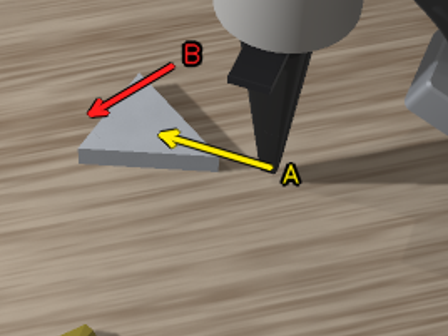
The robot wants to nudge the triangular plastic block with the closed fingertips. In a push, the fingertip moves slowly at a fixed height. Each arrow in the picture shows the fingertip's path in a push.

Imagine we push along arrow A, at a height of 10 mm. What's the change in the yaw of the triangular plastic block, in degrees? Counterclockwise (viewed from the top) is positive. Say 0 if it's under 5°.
-26
